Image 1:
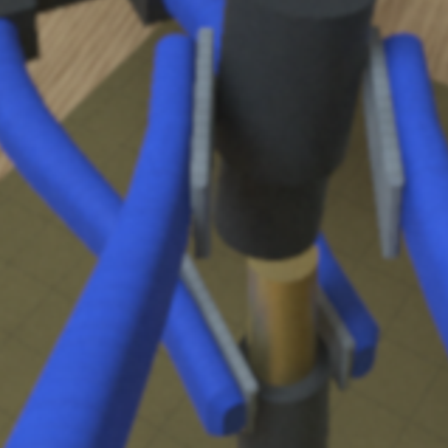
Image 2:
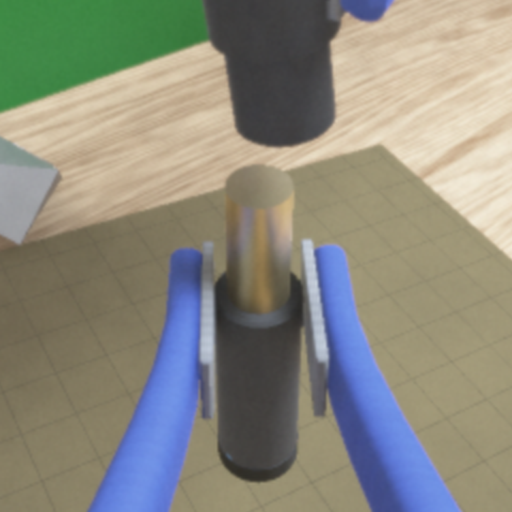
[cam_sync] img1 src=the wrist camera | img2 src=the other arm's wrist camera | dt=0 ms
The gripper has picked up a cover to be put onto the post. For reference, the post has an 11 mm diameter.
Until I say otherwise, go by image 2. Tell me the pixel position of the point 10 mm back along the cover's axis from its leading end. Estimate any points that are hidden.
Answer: (278, 63)
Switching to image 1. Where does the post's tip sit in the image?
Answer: (282, 253)
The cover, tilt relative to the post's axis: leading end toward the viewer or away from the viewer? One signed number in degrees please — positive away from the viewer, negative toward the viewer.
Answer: -2
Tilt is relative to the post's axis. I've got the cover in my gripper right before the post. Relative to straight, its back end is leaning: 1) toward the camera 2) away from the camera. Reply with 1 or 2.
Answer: 2
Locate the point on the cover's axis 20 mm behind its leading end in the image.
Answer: (282, 114)
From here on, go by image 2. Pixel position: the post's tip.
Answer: (259, 186)
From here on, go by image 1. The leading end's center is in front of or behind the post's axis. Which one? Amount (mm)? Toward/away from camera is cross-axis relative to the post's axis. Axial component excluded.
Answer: 4.4 mm in front
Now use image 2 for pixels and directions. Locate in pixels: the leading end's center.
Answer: (285, 118)
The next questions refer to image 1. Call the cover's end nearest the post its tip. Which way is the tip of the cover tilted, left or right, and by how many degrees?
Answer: Left, 7 degrees
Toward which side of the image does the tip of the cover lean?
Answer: Left
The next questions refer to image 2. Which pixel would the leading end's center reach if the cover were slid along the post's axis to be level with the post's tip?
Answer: (283, 174)
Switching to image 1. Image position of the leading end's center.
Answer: (266, 222)
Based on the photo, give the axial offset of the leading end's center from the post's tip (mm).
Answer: 11.2
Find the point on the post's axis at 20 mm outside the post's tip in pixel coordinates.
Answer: (282, 155)
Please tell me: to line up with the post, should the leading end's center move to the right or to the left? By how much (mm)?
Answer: 2.4 mm right
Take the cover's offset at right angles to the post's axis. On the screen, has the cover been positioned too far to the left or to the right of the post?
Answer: It has been positioned too far to the left.
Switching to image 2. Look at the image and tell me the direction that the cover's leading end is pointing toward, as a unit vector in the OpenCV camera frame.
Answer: [0.13, 0.82, 0.55]
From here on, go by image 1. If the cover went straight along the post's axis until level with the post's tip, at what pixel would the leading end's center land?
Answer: (267, 276)
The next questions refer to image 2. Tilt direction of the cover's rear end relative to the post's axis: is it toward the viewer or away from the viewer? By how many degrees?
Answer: 1 degree away
